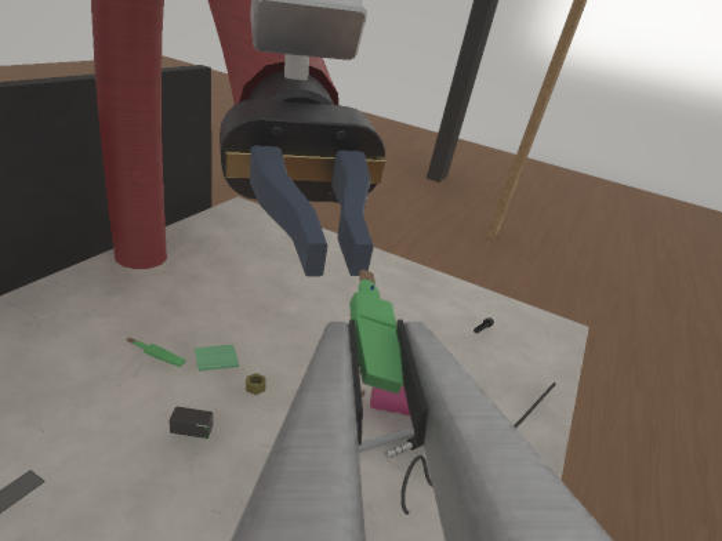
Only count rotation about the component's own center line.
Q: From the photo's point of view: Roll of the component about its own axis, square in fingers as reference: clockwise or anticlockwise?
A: clockwise

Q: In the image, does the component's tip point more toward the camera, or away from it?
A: away

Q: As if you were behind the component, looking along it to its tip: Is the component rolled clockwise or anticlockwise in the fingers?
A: clockwise

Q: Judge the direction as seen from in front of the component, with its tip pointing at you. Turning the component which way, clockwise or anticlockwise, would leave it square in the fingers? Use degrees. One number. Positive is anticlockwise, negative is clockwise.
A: -20
